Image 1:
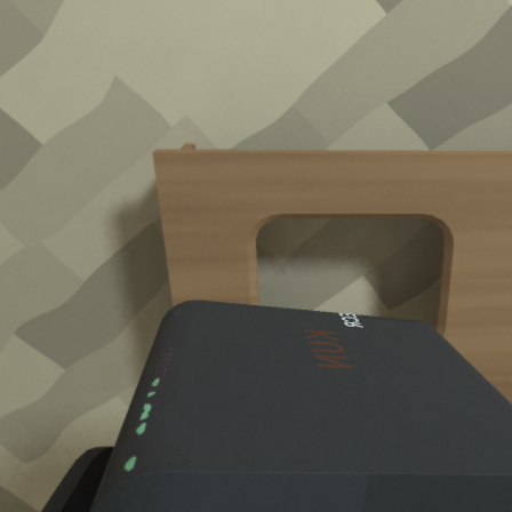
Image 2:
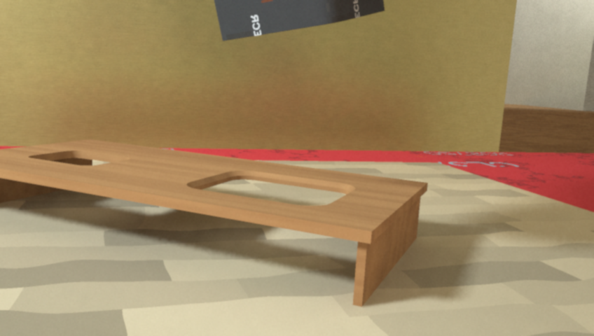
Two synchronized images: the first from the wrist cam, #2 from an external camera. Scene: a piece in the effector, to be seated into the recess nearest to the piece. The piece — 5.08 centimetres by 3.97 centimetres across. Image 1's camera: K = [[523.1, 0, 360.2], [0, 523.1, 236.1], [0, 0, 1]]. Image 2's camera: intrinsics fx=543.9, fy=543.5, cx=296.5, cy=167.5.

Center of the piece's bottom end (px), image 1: (297, 413)
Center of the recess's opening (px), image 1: (351, 290)
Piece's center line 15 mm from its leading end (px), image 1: (308, 463)
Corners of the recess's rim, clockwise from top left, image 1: (252, 220), (449, 220), (437, 350), (260, 354)
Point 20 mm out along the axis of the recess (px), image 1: (354, 326)
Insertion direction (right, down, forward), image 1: [-0.06, -0.39, 0.92]
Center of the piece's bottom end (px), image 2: (303, 25)
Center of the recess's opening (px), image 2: (273, 185)
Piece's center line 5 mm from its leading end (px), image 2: (301, 11)
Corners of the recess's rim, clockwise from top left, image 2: (183, 185), (240, 170), (355, 186), (317, 206)
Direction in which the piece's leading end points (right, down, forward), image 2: [0.18, 0.94, 0.28]
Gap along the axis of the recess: 6.26 cm
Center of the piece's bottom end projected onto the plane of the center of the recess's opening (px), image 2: (293, 193)
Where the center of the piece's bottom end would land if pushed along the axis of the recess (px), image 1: (307, 264)
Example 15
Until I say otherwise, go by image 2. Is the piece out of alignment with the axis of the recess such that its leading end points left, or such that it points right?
Right
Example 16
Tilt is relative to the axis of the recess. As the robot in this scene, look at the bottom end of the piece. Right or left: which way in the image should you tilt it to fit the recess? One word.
left
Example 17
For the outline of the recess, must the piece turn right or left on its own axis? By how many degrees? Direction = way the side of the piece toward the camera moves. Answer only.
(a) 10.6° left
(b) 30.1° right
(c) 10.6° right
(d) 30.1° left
c
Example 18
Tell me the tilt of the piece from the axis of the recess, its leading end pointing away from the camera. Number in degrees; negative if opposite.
6.5
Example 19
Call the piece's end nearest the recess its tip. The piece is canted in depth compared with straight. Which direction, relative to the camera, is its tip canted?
Away from the camera
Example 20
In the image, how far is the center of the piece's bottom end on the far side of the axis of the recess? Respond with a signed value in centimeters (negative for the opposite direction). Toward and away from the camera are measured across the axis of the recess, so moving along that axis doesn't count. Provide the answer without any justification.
-1.32
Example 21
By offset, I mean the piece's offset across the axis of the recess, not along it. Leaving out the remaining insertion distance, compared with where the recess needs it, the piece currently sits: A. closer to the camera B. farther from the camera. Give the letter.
A
